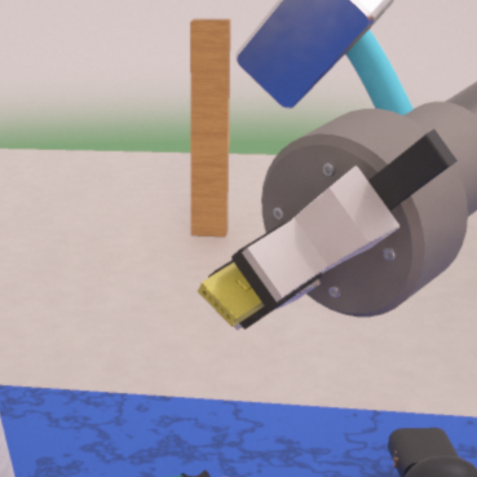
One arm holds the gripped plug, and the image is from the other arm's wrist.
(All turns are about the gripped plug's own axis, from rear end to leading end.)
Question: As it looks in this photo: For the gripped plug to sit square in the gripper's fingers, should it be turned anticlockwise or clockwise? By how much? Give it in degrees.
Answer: Clockwise, 15°
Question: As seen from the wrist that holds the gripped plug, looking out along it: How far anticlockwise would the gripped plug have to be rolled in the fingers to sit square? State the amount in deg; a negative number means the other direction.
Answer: 15
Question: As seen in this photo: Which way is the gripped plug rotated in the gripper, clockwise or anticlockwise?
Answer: Anticlockwise
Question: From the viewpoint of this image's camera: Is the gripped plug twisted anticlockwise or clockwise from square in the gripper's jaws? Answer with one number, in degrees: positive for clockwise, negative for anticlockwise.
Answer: -15
